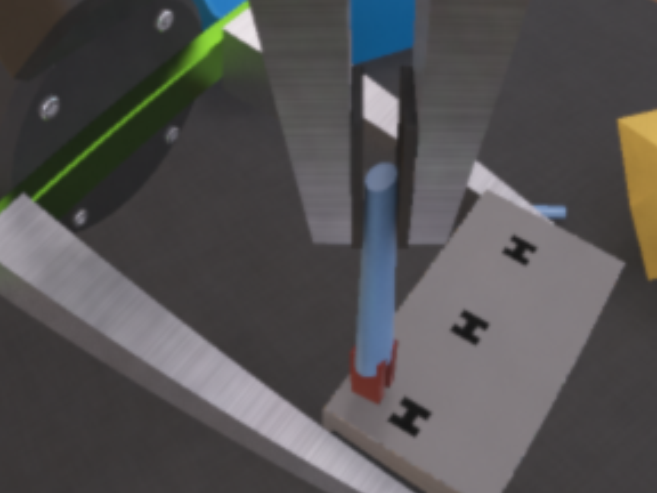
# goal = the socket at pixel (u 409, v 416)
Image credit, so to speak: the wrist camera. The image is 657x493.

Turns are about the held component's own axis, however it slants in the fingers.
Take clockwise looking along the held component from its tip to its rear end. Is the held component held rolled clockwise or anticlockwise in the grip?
anticlockwise
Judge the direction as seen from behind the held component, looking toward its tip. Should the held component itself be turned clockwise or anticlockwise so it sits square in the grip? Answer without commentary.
anticlockwise
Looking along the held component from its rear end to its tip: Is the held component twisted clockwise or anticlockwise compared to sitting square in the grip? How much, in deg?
clockwise, 29°
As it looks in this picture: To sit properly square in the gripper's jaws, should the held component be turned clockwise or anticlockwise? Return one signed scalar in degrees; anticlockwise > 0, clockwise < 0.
29
